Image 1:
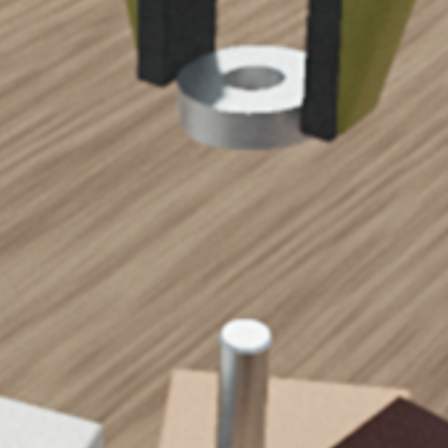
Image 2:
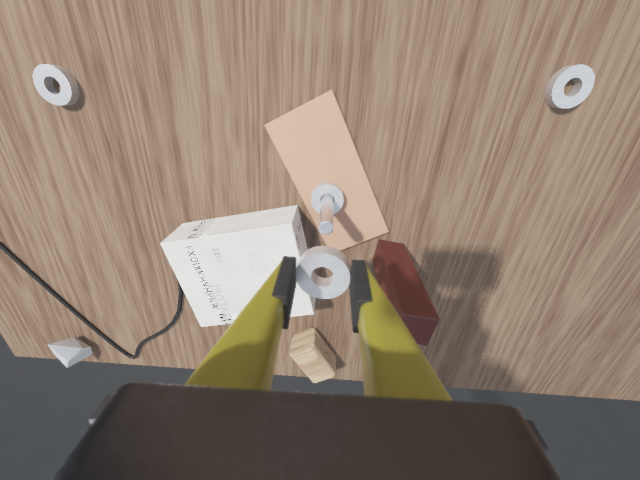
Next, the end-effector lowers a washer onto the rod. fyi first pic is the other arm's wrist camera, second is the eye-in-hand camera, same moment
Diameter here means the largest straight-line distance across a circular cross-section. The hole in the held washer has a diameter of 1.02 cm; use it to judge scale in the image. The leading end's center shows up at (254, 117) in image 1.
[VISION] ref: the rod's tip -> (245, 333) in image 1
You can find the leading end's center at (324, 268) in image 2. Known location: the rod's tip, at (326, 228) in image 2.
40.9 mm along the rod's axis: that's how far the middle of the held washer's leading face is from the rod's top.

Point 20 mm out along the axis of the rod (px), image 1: (251, 231)
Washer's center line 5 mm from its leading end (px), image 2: (323, 274)
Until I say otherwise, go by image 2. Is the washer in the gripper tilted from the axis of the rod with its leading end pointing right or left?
Right
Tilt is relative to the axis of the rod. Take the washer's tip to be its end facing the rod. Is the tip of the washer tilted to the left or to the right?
The tip is tilted to the right.
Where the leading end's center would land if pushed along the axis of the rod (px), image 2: (326, 229)
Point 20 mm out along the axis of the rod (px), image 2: (325, 245)
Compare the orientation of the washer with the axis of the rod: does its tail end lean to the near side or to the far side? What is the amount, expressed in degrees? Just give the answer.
0 degrees
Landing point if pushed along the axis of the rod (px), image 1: (243, 335)
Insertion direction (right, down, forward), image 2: [0.04, -0.46, 0.89]
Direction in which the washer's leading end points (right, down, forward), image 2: [0.12, -0.46, 0.88]
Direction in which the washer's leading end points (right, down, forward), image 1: [0.05, 0.91, 0.40]
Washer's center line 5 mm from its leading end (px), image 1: (253, 88)
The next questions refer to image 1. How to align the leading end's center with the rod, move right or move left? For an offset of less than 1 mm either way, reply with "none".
none
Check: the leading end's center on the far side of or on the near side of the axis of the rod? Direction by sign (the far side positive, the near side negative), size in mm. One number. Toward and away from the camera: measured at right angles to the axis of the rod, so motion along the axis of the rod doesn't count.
-1
